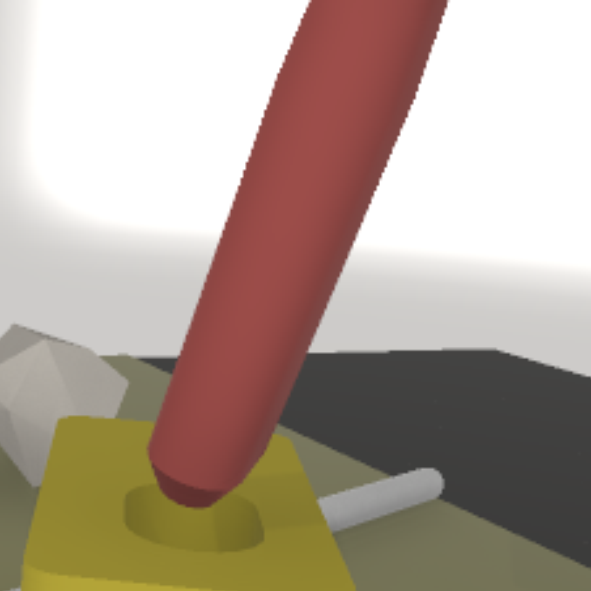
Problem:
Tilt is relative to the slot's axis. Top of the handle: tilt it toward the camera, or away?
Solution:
Away
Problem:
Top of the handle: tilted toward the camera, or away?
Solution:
Toward
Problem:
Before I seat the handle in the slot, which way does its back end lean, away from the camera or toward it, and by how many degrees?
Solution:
Toward the camera, by 13 degrees.
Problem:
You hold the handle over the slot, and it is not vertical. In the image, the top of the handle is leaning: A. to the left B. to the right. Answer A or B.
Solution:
B
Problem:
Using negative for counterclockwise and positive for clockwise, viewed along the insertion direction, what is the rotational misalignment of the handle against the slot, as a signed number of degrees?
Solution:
+20°
